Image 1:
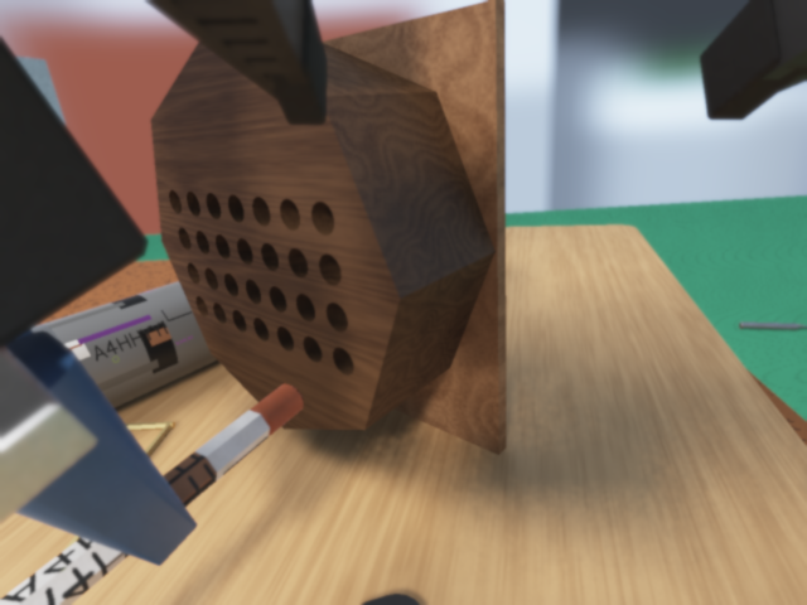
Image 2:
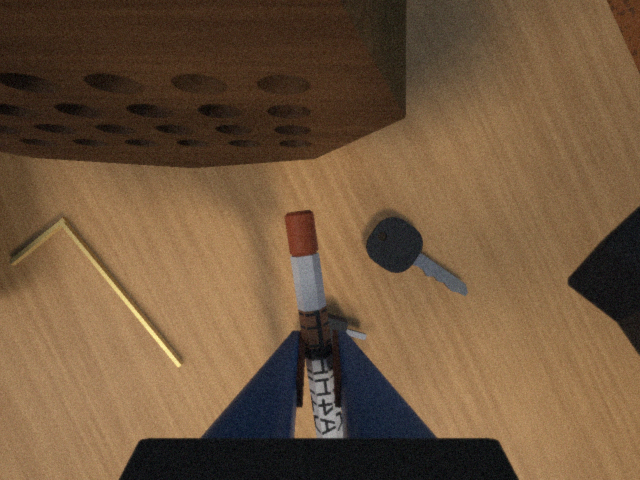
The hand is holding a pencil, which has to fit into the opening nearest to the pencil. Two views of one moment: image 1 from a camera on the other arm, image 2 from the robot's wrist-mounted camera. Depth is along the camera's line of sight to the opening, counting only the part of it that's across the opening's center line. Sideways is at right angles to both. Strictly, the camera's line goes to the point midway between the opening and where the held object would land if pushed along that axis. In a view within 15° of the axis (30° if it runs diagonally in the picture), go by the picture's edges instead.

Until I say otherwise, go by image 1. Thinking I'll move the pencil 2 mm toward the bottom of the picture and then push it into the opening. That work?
No. That move goes the wrong way. Swing the pencil's tail end 8° toward the top of the picture and 4° away from the viewer, pivoting on its leading end. Move the pencil 2 mm toward the top of the picture. Then guide it straight in.
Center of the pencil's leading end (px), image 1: [294, 395]
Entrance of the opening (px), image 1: [343, 361]
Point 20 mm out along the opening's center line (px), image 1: [289, 391]
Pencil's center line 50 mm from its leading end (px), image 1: [116, 537]
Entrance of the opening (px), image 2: [295, 143]
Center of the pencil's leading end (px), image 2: [298, 211]
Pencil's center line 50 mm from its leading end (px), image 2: [321, 373]
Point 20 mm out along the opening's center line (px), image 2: [295, 213]
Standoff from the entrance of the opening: 19 mm
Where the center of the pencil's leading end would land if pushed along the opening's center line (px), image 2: [298, 144]
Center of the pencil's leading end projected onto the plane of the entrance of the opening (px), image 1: [345, 365]
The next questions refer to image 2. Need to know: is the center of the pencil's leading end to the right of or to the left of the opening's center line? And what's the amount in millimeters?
Right, 1 mm
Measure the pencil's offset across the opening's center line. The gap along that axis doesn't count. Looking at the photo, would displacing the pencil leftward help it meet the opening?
Yes
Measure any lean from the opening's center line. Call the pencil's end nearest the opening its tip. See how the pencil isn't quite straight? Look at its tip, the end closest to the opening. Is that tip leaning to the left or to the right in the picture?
Left
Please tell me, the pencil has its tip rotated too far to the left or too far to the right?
Too far to the left.
